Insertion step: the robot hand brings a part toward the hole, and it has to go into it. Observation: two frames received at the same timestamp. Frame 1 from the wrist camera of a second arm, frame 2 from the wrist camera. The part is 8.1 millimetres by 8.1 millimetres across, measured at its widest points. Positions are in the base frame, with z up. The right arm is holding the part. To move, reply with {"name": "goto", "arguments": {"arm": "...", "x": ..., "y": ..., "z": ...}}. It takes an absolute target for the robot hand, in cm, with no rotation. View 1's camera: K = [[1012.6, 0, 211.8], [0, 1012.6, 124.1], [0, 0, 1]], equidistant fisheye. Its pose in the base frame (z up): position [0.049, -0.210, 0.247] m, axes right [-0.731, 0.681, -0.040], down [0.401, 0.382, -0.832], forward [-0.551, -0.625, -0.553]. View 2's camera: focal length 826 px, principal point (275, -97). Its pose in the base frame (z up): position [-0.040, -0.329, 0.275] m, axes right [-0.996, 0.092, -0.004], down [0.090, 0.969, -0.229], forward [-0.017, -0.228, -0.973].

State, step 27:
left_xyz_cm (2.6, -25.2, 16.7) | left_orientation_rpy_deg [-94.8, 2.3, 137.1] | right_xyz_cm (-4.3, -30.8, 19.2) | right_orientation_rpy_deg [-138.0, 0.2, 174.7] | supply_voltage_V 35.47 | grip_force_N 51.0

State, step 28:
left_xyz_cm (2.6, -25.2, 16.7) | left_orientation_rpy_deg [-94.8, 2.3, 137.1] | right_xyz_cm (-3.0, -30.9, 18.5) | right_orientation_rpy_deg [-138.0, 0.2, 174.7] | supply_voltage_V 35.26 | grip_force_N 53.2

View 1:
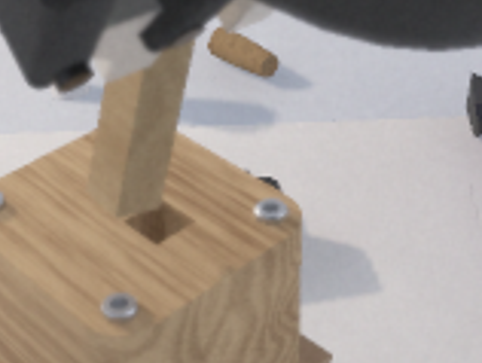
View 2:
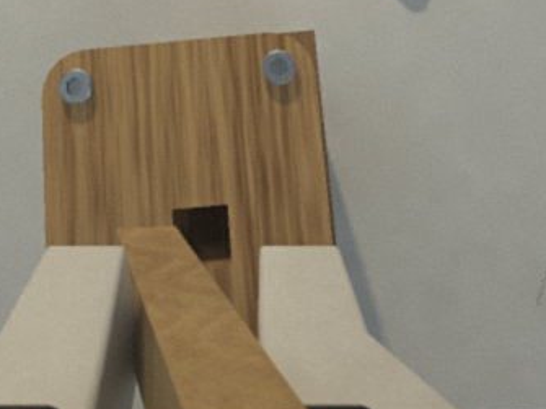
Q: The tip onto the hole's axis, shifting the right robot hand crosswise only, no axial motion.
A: {"name": "goto", "arguments": {"arm": "right", "x": -3.7, "y": -31.0, "z": 18.5}}
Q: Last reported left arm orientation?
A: [-94.8, 2.3, 137.1]
